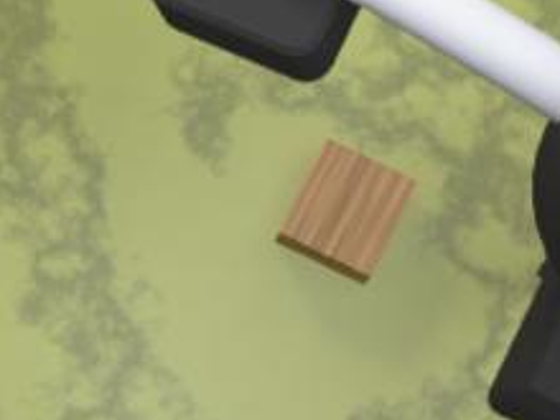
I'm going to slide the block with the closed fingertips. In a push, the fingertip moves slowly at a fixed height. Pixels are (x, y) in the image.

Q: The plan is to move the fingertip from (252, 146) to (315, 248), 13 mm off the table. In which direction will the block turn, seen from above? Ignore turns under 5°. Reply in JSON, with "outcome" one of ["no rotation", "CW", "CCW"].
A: {"outcome": "CCW"}
